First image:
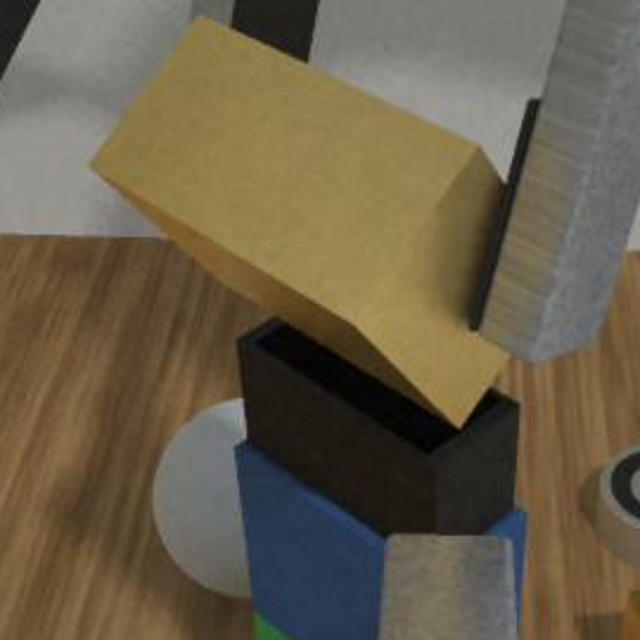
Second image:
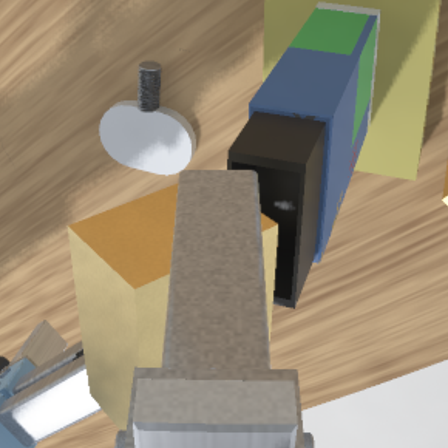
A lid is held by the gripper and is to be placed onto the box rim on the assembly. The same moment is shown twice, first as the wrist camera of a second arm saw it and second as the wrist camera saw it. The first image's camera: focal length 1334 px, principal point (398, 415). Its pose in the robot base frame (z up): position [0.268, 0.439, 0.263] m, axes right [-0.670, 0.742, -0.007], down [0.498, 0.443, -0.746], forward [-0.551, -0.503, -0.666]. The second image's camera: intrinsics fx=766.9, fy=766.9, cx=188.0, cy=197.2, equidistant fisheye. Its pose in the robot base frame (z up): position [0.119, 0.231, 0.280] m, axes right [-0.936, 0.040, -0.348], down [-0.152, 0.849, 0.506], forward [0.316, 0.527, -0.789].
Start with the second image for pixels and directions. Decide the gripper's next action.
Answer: Swing the lid's rear end 32° right and 12° toward the camera, pivoting on its leading end. Shift the lid 2.6 mm toward the camera. Then guide it straight on.
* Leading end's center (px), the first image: (381, 279)
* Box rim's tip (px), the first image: (374, 370)
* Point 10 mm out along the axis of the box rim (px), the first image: (372, 317)
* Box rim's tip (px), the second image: (263, 234)
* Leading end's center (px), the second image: (237, 288)
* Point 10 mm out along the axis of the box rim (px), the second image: (251, 258)
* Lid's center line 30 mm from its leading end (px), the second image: (120, 344)
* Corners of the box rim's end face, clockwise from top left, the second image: (227, 151), (306, 164), (294, 308), (225, 294)
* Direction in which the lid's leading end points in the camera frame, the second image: [0.81, -0.32, 0.49]
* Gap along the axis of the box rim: 18.2 mm
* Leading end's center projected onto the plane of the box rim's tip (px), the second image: (260, 242)
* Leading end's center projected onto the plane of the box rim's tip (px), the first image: (383, 380)
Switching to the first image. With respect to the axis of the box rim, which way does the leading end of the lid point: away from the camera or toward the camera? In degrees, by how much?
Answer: Away, 25°
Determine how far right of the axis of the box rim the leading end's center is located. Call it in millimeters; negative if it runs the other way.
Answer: 1.3
